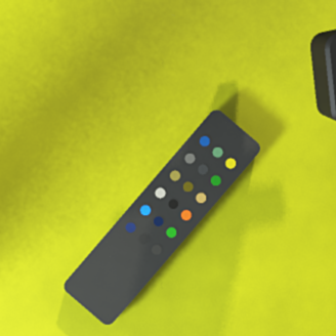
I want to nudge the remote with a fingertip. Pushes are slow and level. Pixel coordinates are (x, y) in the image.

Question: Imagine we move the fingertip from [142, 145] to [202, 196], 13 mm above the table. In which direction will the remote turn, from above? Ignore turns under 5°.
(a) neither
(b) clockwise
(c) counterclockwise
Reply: b
